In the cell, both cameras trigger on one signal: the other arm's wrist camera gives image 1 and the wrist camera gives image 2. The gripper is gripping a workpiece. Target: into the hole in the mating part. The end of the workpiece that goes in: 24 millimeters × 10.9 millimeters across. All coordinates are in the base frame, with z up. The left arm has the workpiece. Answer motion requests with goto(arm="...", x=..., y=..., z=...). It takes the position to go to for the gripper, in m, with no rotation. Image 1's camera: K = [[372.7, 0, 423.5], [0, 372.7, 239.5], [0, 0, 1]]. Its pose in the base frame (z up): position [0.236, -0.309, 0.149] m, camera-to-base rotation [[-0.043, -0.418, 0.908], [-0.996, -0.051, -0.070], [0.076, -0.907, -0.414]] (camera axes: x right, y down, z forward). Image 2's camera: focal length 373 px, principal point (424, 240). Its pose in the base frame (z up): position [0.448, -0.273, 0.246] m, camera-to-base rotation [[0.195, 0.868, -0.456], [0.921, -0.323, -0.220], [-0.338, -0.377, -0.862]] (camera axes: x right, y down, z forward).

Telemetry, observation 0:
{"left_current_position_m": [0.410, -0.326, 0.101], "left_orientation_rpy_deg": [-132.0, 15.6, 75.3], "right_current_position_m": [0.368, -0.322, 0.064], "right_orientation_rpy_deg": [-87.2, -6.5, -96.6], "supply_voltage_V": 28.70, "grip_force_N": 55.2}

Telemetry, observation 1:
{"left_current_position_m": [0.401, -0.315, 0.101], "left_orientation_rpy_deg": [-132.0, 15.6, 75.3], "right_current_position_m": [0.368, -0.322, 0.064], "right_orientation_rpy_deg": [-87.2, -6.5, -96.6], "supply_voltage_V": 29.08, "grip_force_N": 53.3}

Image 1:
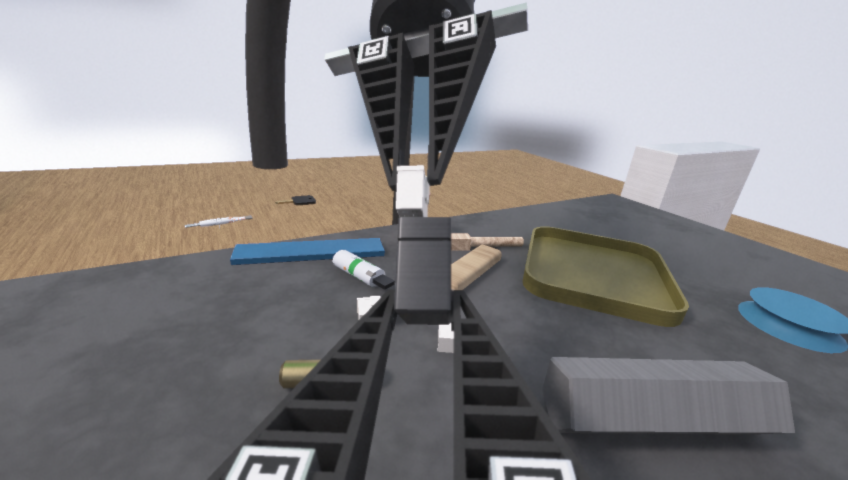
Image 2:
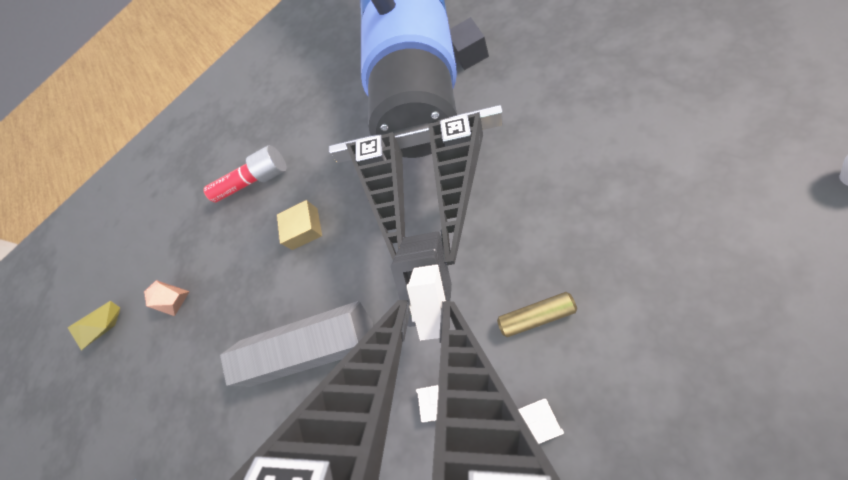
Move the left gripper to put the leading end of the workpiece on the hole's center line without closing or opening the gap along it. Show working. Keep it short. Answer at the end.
Now at [0.401, -0.315, 0.101]
Move by [0.002, -0.007, -0.002]
x: 0.401 + 0.002 = 0.403
y: -0.315 - 0.007 = -0.322
z: 0.101 - 0.002 = 0.099
So: goto(arm="left", x=0.403, y=-0.322, z=0.099)
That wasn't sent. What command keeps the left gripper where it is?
goto(arm="left", x=0.401, y=-0.315, z=0.101)
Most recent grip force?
53.3 N
